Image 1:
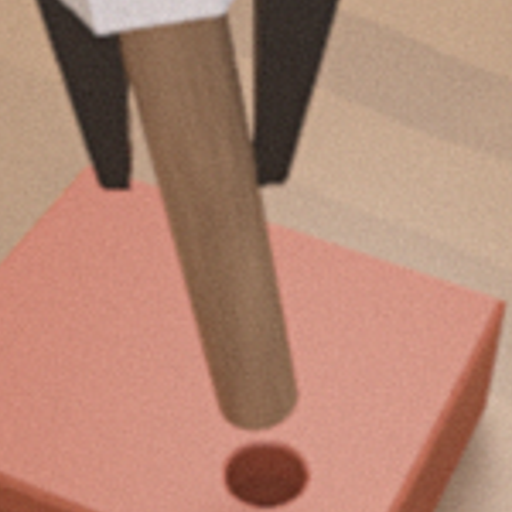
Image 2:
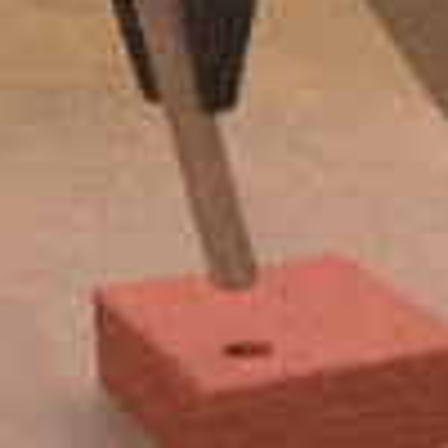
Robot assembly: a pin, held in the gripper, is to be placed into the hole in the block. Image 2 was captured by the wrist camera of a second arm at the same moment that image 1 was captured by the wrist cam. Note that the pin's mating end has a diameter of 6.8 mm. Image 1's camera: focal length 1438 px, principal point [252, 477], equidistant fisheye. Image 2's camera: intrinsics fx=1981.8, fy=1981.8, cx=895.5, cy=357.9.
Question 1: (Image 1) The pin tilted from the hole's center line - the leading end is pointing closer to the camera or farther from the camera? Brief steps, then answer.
If it were straight, the pin would be seen about 42° from end-on
It's seen about 35° from end-on
Its upper end leans 42 - 35 = 7° closer to the camera, so its leading end points farther from the camera
Answer: farther
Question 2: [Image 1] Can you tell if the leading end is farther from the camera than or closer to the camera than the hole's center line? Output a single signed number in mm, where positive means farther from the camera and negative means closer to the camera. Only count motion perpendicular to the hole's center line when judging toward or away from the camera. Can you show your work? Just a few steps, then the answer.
Image 1: leading end at [258, 401], hole at [265, 473]
Image 2: leading end at [237, 284], hole at [247, 349]
Let g be the gap along the axis, d the offset away from image 1's camera, and s the offset to the right in image 1
s ≈ -0.7 mm
In image 1 it looks 6.0 mm out along the axis: 0.63 g + 0.78 d = 6.0
In image 2 it looks 9.5 mm out along the axis: 0.93 g + 0.25 d - 0.25 s = 9.5
Solving: g = 10.2 mm, d = -0.5 mm
Answer: -0.5
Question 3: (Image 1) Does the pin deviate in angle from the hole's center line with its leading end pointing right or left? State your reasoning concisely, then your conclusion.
Leading end at [258, 401]
30 mm back along its center line: [202, 153]
If it were straight, that would be at [263, 110]
The difference has a component of 59.9 px left
At about 14.83 px/mm, that's 59.9 / 14.83 = 4.0 mm
Its upper end leans asin(4.0 / 30) = 8° that way, so its leading end points right
Answer: right
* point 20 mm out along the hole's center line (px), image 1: [269, 313]
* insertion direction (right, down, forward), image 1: [-0.01, 0.63, 0.78]
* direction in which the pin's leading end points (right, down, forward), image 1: [0.13, 0.51, 0.85]
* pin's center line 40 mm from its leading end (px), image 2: [165, 21]
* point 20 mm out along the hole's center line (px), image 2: [240, 221]
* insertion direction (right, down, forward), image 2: [-0.07, 0.93, 0.36]
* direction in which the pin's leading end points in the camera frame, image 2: [0.11, 0.90, 0.41]
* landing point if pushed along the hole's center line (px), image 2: [241, 348]
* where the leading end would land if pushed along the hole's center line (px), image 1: [257, 477]
